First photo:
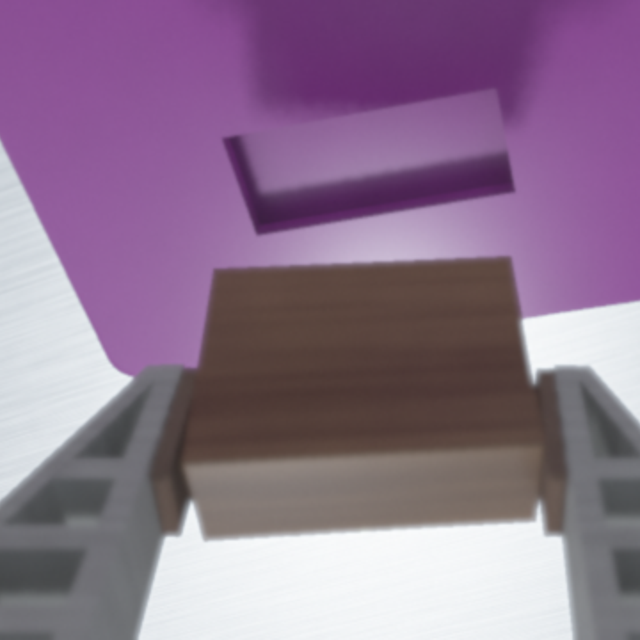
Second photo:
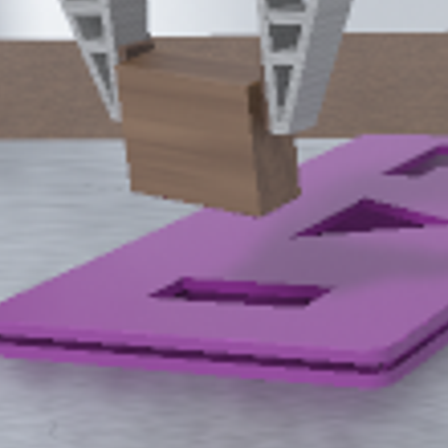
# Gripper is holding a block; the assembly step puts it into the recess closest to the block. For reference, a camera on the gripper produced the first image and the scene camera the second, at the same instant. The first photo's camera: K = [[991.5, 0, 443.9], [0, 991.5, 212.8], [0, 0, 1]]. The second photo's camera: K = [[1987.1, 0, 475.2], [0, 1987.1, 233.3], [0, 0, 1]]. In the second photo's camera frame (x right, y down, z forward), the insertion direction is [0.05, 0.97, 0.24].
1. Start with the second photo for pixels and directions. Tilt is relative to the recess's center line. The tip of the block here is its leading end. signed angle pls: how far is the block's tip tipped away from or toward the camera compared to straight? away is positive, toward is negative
+8.0°
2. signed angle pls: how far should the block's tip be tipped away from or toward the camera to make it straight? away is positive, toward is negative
-8.0°
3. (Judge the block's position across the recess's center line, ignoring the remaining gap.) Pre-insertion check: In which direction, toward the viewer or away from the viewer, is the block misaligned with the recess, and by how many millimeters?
Toward the viewer, 5.2 mm
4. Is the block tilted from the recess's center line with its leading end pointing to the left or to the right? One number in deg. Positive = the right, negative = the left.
+1.6
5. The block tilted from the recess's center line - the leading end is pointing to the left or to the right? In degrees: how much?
right, 1.6°
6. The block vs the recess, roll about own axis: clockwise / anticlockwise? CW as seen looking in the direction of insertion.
clockwise
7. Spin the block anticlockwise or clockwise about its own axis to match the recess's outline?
anticlockwise
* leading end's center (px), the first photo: (366, 301)
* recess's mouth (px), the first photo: (370, 165)
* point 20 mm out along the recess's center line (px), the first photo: (360, 244)
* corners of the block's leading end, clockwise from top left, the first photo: (214, 266), (510, 254), (506, 332), (229, 345)
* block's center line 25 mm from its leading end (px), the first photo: (368, 467)
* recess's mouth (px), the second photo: (240, 292)
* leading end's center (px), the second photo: (215, 194)
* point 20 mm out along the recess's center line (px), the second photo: (233, 202)
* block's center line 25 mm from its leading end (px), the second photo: (202, 82)
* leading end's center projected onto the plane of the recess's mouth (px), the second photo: (224, 300)
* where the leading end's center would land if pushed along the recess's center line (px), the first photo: (377, 203)
